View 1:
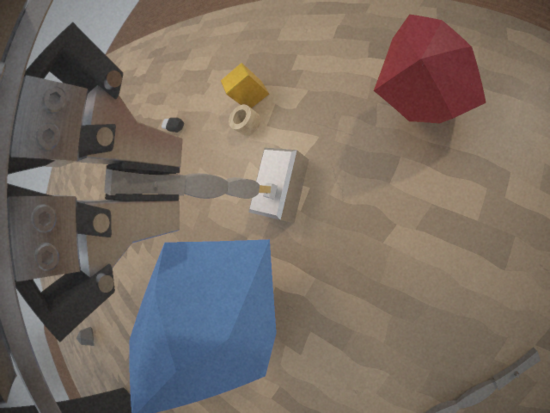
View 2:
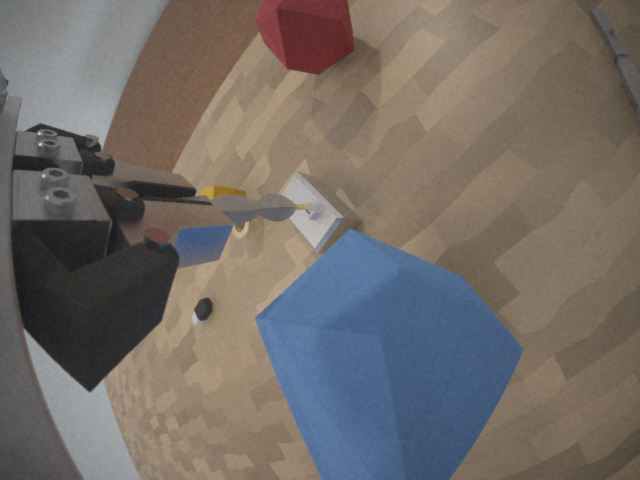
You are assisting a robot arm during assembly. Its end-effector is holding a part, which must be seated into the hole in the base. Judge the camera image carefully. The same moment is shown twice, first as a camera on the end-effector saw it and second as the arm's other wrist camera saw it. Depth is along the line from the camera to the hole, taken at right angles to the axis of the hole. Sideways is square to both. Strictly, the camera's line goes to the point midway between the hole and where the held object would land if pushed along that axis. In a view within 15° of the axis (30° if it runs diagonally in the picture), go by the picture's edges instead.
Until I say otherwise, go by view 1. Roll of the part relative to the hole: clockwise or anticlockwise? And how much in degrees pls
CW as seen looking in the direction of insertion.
Can't tell exactly from this view: somewhere between 11.0 degrees clockwise and 20.0 degrees anticlockwise. A closer look or another angle would help.
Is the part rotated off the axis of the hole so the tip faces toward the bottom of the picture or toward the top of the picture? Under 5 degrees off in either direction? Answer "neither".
Up
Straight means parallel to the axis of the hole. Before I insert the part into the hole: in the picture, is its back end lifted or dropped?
Dropped
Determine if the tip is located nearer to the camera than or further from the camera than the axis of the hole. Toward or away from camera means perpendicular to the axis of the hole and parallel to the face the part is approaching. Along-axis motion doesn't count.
Nearer
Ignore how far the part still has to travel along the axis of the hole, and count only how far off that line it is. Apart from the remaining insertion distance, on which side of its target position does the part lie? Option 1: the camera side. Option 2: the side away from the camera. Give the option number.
1
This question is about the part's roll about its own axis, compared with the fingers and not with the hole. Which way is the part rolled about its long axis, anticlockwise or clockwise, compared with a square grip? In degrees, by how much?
Can't tell exactly from this view: probably between 26.0 degrees clockwise and 5.0 degrees anticlockwise. I'd look again from closer, or from another side.
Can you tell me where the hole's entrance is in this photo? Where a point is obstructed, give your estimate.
(267, 189)
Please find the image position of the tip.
(270, 189)
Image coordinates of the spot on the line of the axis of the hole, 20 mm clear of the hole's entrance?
(243, 180)
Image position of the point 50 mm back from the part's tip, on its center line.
(187, 185)
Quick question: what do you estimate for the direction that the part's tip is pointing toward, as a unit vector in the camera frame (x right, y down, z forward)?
[0.56, -0.02, 0.83]
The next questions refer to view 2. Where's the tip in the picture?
(308, 206)
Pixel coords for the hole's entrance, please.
(306, 210)
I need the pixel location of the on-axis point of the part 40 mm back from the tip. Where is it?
(240, 208)
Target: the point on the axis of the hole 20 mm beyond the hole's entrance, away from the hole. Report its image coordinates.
(273, 205)
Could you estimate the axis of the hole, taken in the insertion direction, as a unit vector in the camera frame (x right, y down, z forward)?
[0.61, 0.03, 0.79]
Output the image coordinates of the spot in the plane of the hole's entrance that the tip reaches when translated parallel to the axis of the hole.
(308, 206)
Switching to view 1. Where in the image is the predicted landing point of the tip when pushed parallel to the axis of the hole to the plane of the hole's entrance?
(270, 189)
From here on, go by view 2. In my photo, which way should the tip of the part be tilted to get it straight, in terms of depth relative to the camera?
Toward the camera
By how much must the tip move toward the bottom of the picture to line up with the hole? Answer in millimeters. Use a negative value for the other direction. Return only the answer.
1.8
